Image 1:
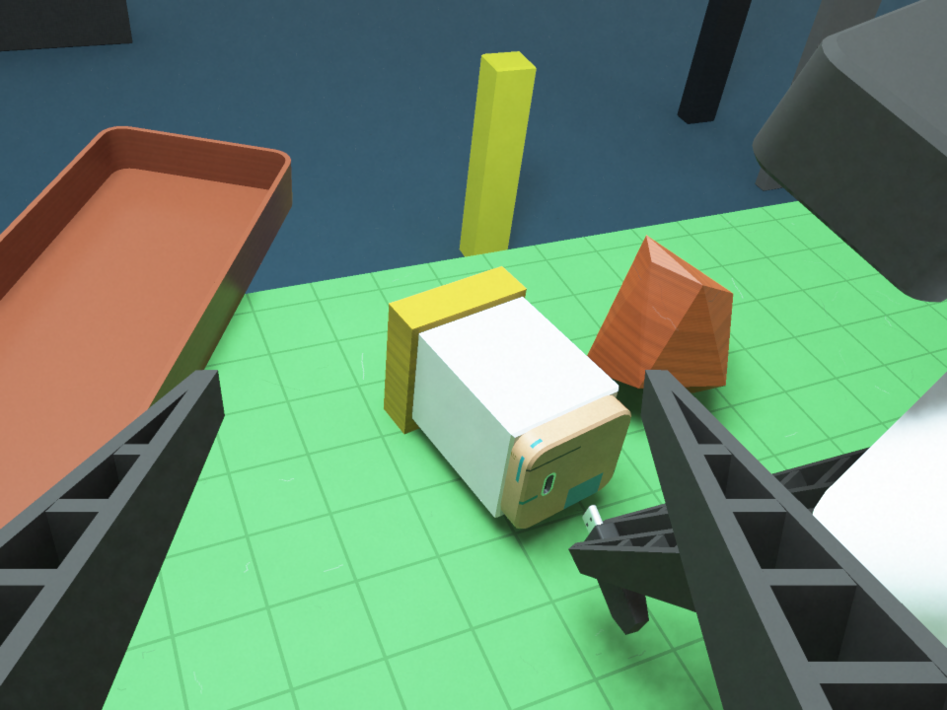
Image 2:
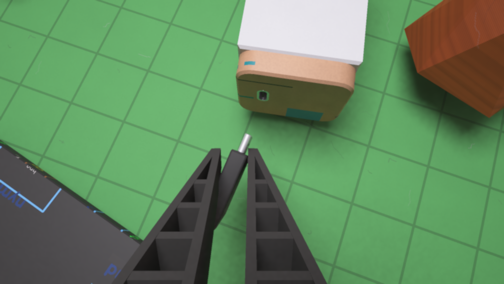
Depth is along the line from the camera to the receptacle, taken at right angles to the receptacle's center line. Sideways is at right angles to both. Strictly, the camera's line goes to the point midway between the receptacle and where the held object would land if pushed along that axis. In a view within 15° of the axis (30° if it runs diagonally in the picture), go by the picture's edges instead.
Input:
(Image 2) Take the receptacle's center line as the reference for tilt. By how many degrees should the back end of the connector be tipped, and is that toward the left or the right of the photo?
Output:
14°, toward the right.
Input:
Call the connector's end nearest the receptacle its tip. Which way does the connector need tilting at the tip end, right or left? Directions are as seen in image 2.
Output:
Left
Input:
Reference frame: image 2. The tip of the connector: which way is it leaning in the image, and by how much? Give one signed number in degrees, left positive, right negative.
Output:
-14°
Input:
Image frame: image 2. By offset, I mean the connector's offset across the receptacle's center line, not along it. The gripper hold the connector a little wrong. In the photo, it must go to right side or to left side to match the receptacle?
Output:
Right side
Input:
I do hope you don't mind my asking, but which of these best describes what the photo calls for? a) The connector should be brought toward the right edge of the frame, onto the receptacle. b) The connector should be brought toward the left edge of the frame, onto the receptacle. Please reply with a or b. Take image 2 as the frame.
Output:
a
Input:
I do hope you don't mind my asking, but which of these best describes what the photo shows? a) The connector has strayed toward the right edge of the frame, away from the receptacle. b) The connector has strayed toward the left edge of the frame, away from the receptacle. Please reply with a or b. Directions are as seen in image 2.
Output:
b
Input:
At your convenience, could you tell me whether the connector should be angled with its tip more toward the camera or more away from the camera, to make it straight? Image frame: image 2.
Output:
Away
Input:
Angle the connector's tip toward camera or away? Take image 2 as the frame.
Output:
away
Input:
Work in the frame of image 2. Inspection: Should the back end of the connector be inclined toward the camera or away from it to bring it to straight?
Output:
The back end should be inclined 13° toward the camera.
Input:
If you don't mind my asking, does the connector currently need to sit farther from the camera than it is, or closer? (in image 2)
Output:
farther
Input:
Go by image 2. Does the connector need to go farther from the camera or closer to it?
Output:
Farther from the camera, by 10 mm.
